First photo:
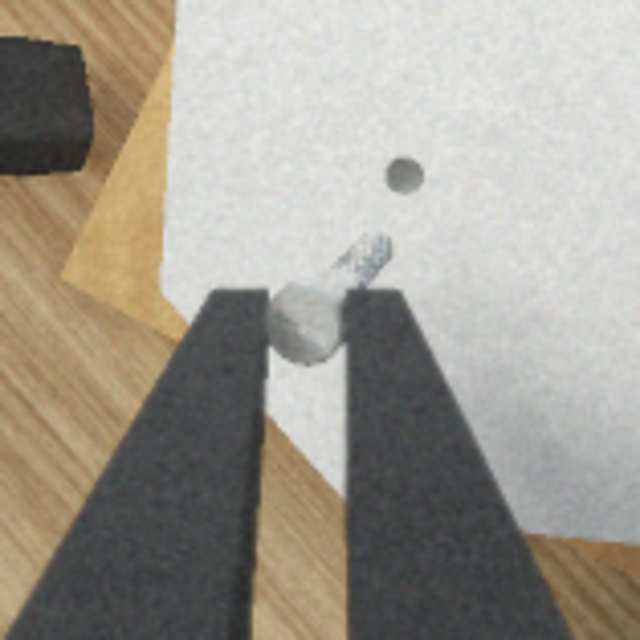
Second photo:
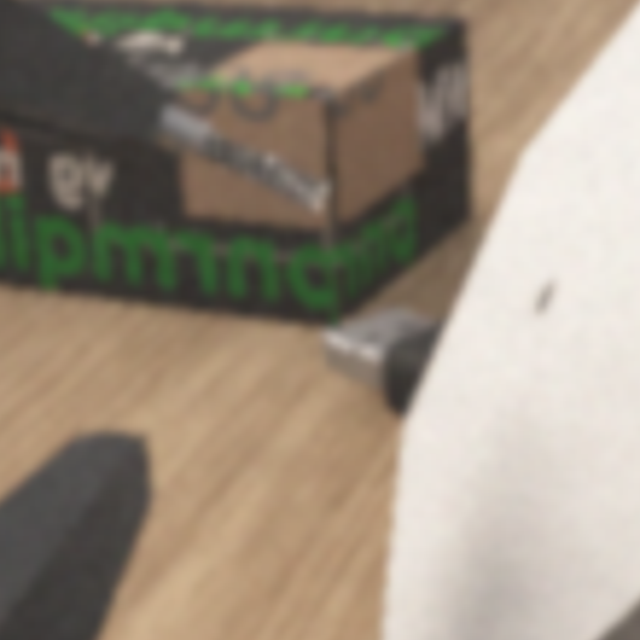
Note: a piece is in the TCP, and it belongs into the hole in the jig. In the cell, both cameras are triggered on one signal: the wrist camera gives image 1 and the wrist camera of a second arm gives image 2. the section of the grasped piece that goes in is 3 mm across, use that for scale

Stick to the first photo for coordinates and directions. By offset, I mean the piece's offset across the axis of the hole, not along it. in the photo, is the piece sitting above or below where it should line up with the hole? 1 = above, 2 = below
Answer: 2
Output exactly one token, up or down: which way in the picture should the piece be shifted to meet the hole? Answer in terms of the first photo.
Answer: up
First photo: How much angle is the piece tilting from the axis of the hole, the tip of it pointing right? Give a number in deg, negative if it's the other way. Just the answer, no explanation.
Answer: 9
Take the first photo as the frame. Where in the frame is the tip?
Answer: (376, 247)
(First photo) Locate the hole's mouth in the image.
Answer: (404, 175)
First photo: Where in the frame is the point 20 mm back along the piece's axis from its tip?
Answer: (302, 326)
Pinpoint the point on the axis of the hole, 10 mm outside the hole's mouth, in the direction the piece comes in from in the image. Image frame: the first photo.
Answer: (395, 204)
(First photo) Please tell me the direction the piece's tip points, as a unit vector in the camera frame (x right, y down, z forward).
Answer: [0.29, -0.22, 0.93]
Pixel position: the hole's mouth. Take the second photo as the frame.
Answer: (545, 297)
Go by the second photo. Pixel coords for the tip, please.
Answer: (321, 196)
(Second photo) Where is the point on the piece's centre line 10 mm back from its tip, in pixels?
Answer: (209, 145)
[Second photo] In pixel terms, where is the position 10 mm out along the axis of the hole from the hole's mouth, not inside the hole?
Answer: (442, 246)
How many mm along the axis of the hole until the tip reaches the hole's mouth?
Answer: 21 mm
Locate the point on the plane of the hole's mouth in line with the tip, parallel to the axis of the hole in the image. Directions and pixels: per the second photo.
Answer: (539, 304)
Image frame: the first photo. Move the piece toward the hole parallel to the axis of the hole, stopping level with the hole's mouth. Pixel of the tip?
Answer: (396, 182)
